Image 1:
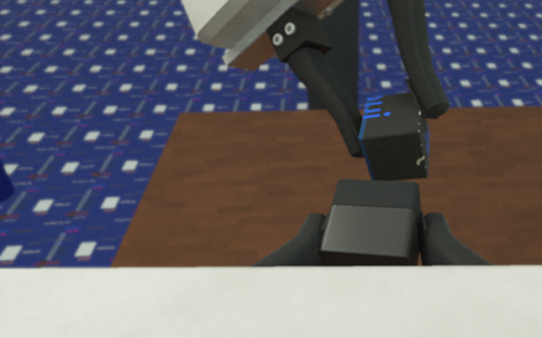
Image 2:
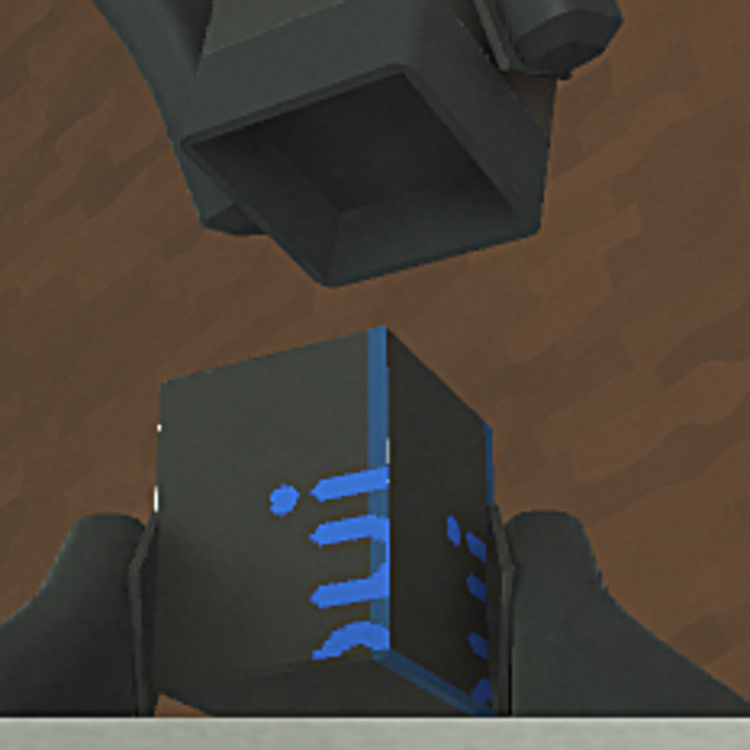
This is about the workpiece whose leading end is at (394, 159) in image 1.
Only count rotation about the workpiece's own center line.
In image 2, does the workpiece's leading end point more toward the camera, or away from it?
Away
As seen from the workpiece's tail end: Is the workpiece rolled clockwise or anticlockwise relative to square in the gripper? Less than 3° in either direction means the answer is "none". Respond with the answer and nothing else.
Anticlockwise
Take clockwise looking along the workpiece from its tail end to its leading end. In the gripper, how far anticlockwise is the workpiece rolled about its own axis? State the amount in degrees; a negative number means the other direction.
+26
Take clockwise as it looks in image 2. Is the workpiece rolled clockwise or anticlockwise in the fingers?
Anticlockwise
